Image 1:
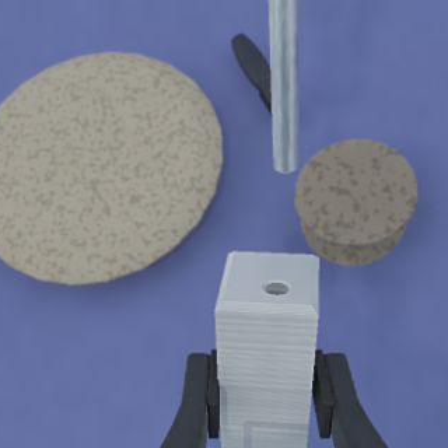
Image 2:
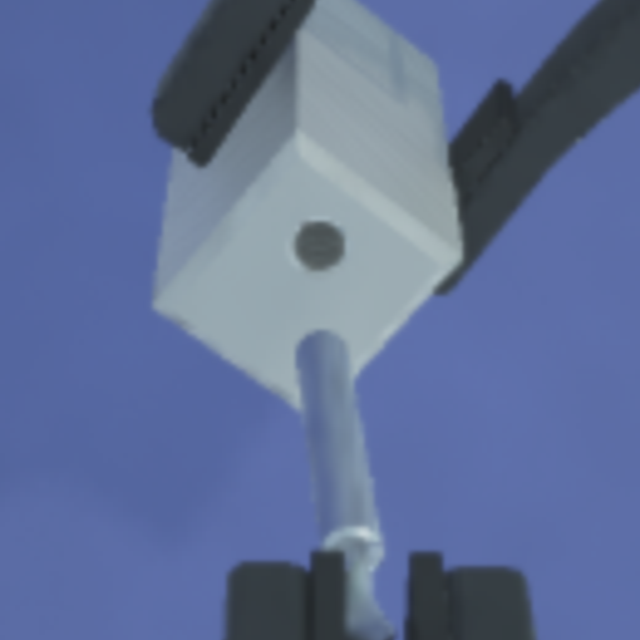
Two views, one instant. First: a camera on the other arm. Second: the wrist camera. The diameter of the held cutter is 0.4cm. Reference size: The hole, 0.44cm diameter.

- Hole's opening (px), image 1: [276, 287]
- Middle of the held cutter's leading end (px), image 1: [286, 169]
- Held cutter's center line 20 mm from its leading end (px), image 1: [284, 21]
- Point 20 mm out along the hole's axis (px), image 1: [280, 178]
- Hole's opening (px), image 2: [319, 248]
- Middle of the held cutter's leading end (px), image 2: [321, 351]
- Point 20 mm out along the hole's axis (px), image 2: [320, 358]
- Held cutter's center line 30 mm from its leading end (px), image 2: [354, 571]
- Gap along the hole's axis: 22.0 mm
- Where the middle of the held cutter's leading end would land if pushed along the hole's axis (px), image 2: [319, 231]
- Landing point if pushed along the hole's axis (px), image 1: [281, 290]
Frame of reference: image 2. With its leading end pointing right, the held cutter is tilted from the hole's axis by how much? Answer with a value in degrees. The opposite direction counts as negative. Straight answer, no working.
-4
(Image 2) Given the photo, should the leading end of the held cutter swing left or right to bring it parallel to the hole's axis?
Right
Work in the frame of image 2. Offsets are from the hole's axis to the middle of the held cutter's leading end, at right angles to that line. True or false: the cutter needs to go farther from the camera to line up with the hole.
True
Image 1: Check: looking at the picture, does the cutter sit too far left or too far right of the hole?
Too far right
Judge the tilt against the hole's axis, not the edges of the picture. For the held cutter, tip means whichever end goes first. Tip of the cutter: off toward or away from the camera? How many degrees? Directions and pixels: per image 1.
Away, 2°
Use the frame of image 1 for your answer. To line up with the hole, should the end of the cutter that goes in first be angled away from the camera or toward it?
toward
